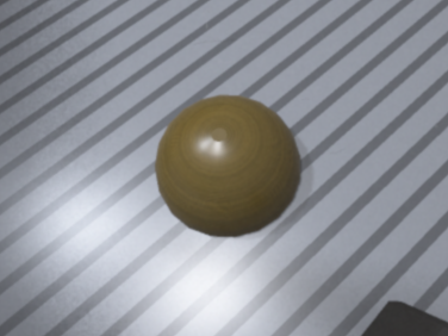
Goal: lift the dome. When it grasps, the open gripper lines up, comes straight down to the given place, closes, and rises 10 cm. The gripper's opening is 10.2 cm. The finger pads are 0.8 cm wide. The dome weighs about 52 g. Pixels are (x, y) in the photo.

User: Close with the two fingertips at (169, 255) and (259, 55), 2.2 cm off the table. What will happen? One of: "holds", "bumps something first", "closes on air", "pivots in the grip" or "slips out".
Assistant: slips out
